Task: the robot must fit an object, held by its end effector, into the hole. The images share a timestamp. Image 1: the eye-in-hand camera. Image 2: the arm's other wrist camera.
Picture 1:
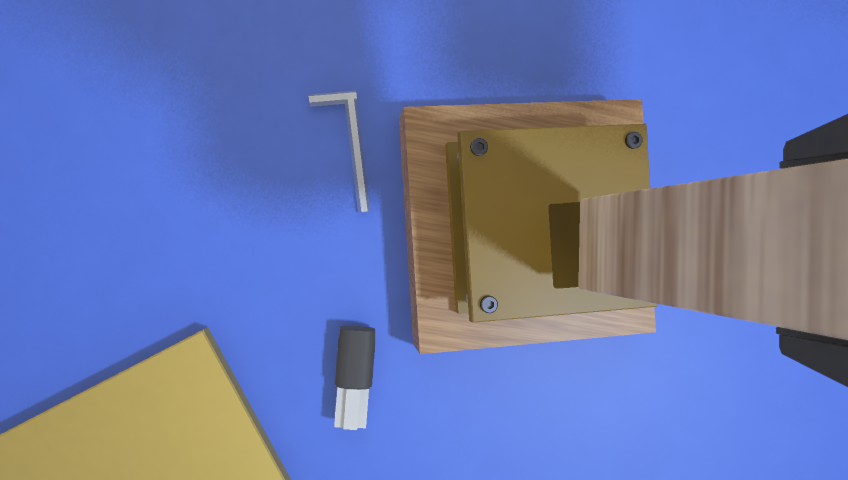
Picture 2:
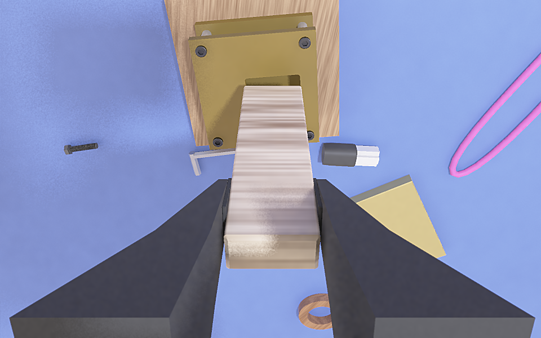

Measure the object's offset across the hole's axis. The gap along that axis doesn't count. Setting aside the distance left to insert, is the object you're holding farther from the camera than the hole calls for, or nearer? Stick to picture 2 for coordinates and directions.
Nearer
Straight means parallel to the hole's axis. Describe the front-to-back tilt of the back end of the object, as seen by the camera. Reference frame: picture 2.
Leaning toward the camera
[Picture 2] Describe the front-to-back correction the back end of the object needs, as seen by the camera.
Leaning away from the camera
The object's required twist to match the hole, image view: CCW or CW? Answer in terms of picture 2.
CCW
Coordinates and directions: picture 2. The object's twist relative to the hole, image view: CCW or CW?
CW
